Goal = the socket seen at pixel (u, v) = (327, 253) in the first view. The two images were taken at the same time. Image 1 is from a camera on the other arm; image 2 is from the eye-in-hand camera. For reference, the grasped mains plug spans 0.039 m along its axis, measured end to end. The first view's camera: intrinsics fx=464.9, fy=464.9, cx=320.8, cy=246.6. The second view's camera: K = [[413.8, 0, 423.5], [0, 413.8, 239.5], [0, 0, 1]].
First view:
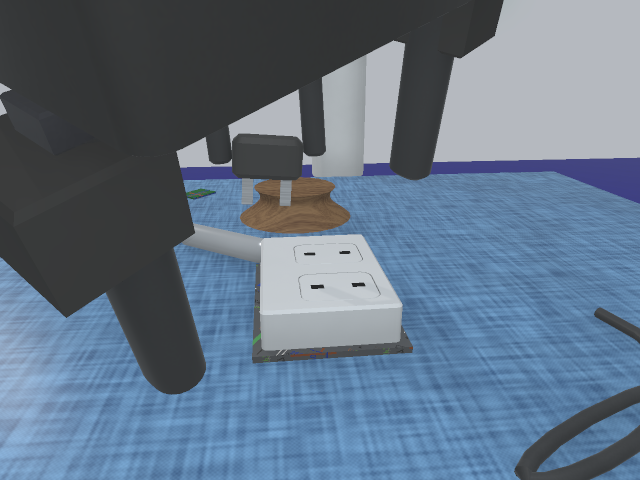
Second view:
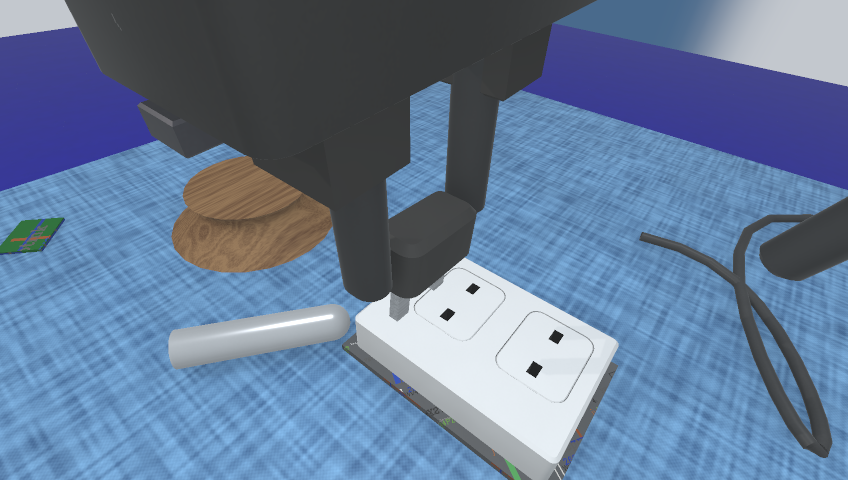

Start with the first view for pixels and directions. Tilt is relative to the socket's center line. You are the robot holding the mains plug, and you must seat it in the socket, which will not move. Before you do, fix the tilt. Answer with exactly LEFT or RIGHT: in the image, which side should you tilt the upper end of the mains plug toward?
LEFT

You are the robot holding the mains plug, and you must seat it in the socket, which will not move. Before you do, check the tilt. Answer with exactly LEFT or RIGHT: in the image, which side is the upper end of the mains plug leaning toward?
RIGHT

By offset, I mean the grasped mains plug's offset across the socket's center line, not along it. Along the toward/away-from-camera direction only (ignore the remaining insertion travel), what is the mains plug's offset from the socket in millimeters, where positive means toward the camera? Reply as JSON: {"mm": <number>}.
{"mm": 2.5}

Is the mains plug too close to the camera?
Yes.

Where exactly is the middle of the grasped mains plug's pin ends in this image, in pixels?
[266, 204]

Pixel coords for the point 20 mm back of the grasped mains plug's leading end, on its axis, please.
[267, 170]

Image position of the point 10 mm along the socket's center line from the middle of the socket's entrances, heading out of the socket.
[327, 238]

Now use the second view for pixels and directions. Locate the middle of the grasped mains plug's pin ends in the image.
[417, 299]

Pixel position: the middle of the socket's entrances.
[460, 301]

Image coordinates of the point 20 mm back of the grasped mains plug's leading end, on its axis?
[422, 259]

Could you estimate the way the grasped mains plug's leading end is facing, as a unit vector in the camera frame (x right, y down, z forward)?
[-0.09, 0.80, 0.60]

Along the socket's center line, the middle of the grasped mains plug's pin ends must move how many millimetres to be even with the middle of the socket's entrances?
32.7 mm

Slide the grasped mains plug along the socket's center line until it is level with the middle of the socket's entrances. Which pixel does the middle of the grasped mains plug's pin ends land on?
[414, 349]

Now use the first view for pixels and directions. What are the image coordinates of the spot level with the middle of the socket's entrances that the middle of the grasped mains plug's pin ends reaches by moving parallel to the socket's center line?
[268, 256]

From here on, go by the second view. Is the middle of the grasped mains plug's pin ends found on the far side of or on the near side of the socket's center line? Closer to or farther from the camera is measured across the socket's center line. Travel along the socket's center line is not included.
near side
